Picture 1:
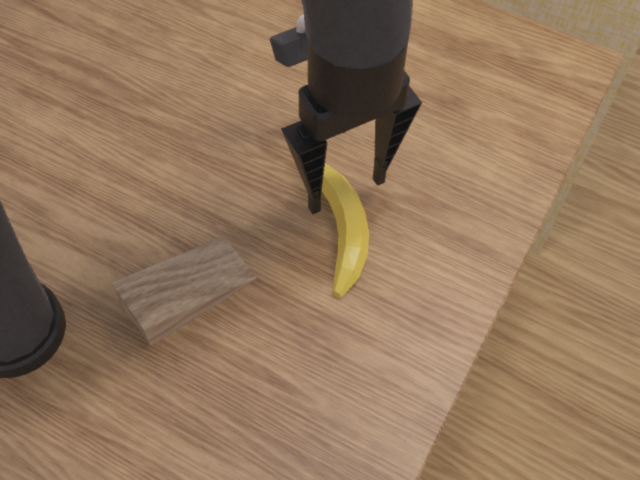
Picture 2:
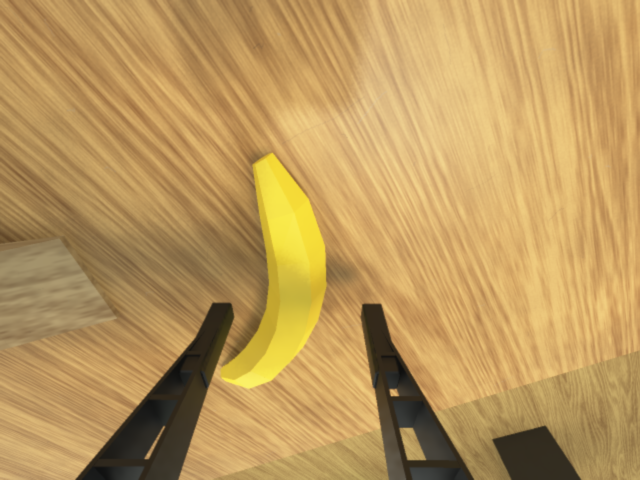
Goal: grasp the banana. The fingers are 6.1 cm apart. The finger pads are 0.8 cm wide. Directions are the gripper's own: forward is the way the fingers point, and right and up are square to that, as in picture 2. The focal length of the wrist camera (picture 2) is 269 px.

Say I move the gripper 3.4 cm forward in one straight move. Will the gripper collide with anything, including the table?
Yes

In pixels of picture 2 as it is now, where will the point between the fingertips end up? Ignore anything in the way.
[301, 268]

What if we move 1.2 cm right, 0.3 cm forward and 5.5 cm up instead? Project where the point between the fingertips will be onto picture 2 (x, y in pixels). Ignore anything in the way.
[323, 199]

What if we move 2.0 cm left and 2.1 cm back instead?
[243, 346]

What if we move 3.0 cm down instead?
[299, 351]

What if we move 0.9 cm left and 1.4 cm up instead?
[275, 287]

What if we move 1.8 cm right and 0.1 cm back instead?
[334, 311]

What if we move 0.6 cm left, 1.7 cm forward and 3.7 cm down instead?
[292, 334]

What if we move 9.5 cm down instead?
[302, 416]
